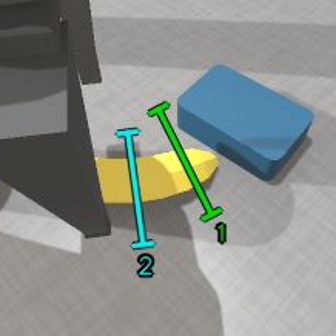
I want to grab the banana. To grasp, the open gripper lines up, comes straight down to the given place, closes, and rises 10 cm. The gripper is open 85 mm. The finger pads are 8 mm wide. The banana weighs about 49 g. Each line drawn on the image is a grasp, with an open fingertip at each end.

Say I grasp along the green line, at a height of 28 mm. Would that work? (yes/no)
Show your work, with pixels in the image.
Open fingertips: [158, 109] and [211, 214]
Way in: clear.
Between the pads: nothing. They close 2 mm short of it.
Answer: no
